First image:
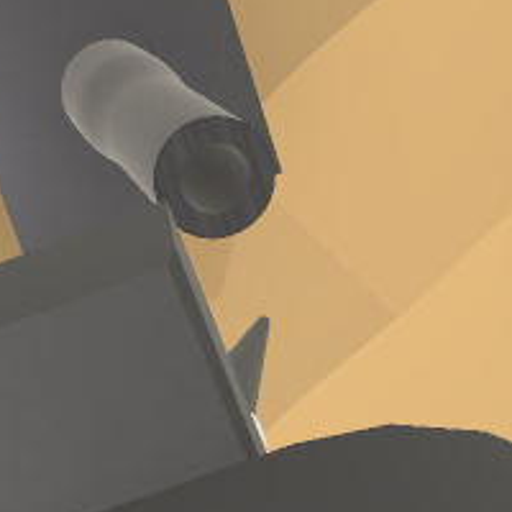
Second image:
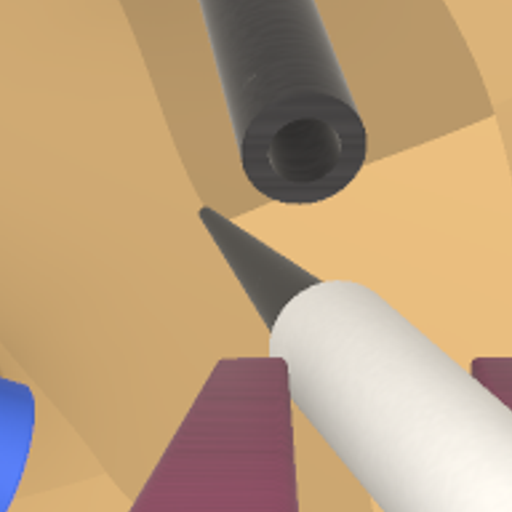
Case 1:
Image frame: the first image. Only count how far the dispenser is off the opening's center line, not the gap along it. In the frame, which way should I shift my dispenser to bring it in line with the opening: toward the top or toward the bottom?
top
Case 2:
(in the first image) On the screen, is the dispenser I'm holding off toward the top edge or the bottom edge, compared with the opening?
bottom
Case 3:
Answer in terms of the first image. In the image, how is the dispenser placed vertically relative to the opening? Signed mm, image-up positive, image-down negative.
-14.9 mm
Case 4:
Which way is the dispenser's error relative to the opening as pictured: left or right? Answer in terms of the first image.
Right
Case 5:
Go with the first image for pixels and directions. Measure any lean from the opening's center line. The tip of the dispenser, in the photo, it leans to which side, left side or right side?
right
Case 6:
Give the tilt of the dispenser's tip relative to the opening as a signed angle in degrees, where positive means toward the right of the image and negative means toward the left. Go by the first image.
+18°
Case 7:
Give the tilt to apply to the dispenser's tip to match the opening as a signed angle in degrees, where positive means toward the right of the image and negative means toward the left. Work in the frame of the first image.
-18°
